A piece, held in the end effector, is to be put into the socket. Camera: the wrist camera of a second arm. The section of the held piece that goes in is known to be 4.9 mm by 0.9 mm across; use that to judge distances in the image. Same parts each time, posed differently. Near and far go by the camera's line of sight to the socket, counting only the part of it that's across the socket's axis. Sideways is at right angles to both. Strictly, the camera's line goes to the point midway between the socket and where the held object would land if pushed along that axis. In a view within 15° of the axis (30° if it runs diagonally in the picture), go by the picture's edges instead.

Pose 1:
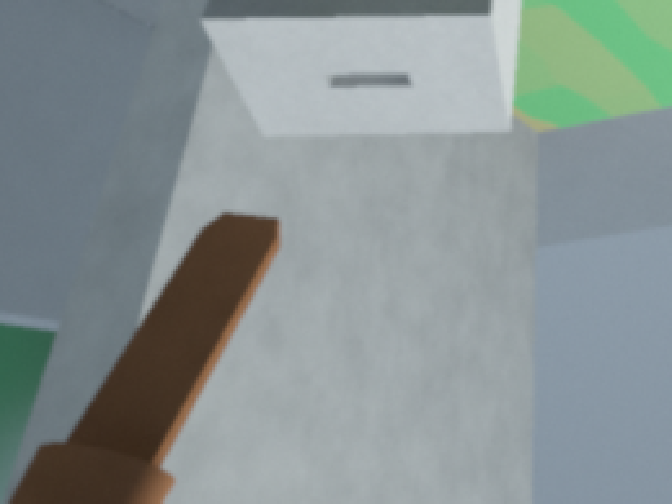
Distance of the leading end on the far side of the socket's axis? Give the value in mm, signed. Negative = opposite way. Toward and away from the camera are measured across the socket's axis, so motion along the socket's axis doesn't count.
+3

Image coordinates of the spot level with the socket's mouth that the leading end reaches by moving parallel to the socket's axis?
x=291, y=90

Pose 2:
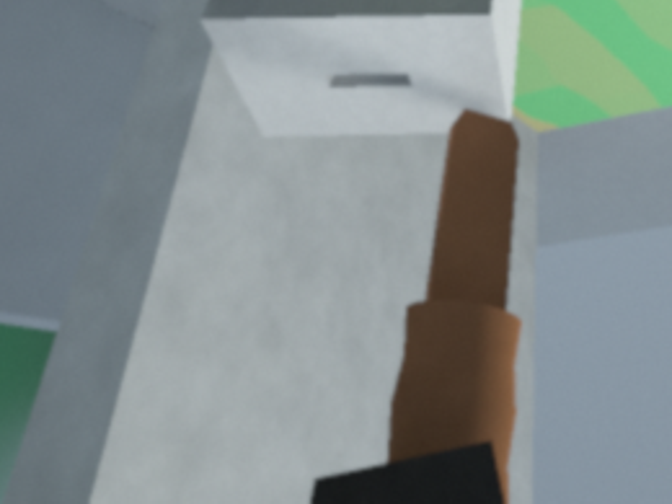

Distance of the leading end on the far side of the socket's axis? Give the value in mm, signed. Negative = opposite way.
+2

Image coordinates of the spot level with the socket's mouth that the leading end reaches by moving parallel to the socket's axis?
x=487, y=107

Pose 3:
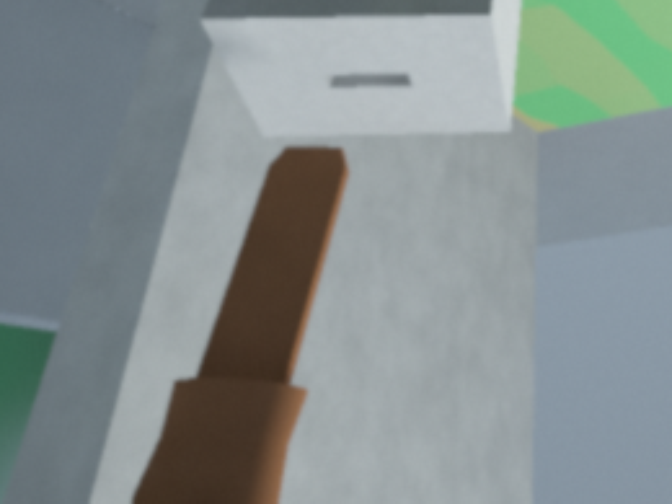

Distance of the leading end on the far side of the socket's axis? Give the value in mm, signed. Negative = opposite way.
+1

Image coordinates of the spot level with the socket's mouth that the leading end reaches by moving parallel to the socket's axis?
x=333, y=83

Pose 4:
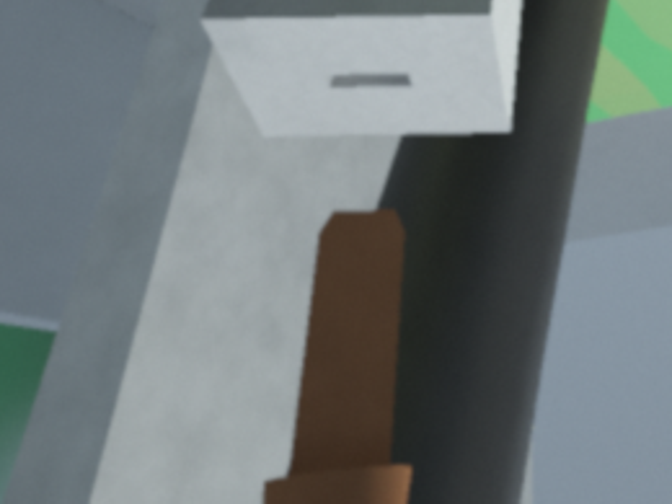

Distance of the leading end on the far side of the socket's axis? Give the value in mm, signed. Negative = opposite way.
+1

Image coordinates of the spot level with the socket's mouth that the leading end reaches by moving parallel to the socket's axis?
x=389, y=89

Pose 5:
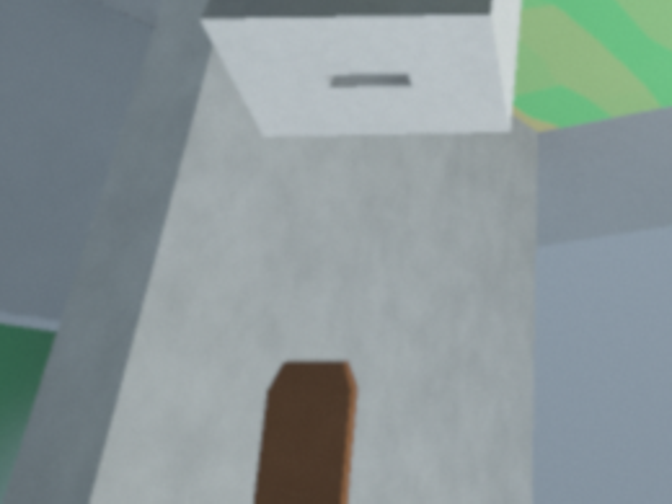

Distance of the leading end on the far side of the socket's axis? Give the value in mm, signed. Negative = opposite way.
+3

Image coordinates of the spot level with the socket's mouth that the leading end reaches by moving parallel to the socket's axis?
x=373, y=102

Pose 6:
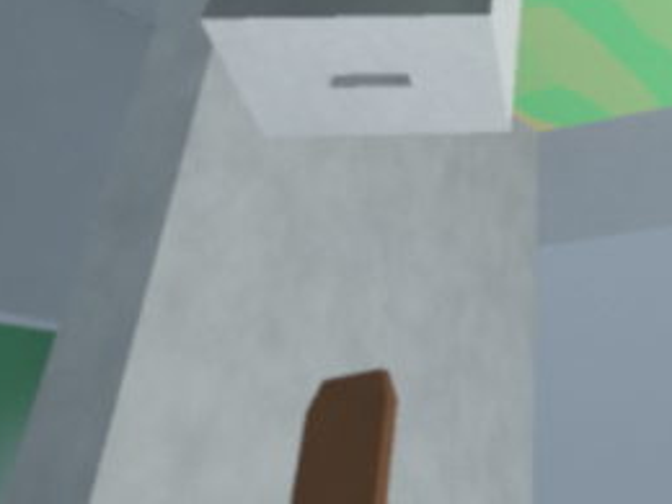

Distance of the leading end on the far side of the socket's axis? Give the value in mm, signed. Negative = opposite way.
-3

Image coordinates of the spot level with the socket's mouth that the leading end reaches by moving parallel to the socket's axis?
x=415, y=62

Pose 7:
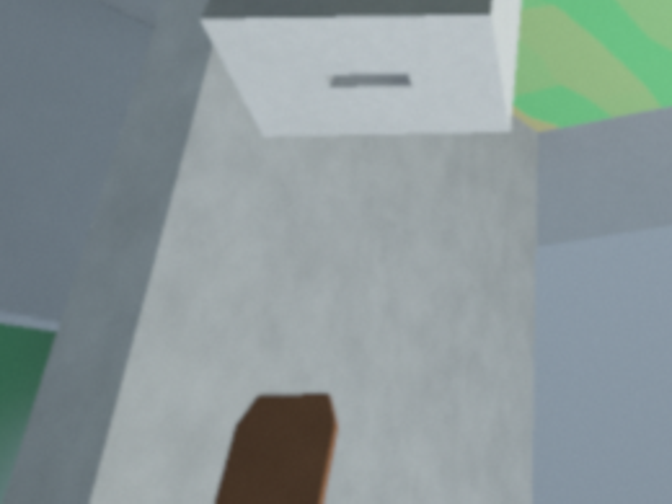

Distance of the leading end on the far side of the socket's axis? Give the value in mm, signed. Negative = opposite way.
0

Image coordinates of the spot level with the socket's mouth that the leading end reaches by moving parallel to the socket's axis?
x=368, y=80

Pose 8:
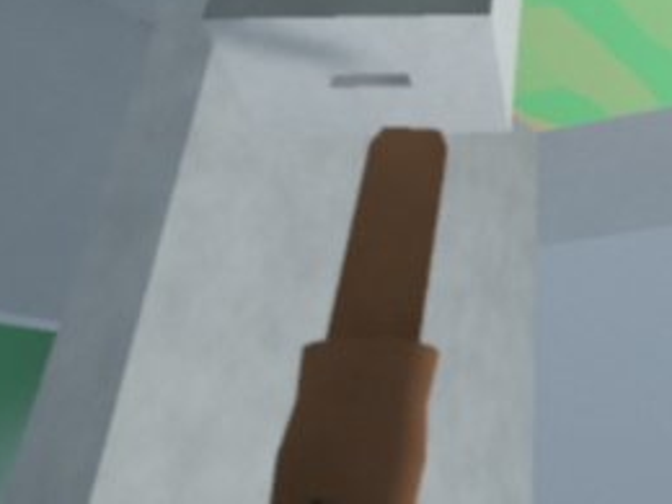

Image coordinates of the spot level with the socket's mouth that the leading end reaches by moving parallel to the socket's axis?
x=421, y=81
